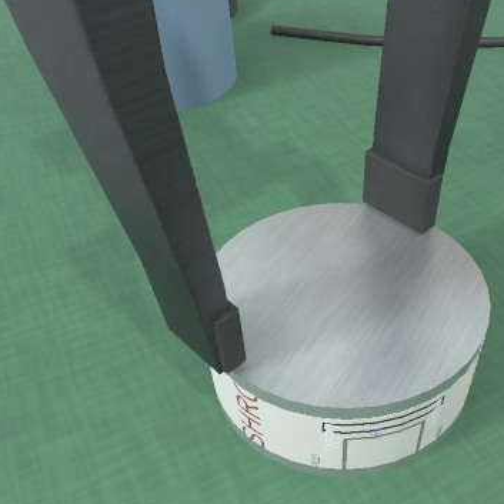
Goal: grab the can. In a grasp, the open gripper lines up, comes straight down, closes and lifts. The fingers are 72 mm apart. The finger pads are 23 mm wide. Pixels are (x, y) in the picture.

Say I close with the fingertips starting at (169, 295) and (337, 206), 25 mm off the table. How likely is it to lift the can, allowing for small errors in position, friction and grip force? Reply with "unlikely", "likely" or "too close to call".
unlikely
